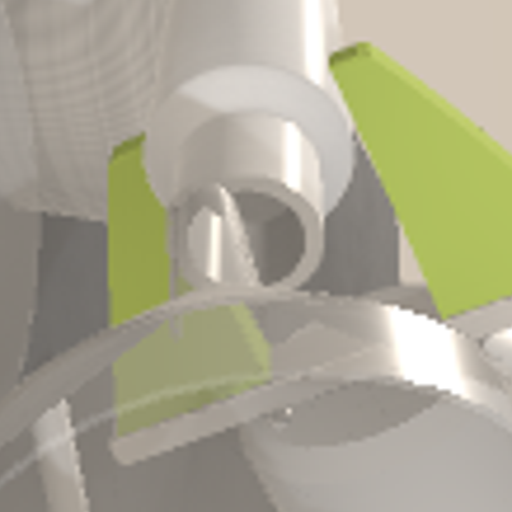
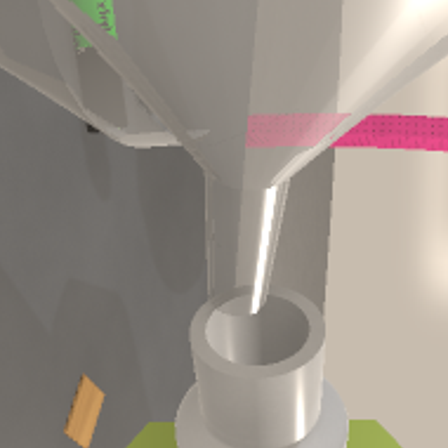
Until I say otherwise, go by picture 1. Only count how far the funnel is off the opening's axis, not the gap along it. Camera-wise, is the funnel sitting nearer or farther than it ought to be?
nearer

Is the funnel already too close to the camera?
Yes

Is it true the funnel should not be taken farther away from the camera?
No

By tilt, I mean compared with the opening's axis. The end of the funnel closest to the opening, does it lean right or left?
It leans left.

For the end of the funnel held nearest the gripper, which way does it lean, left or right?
right

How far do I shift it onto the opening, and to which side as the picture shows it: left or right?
6 mm to the right
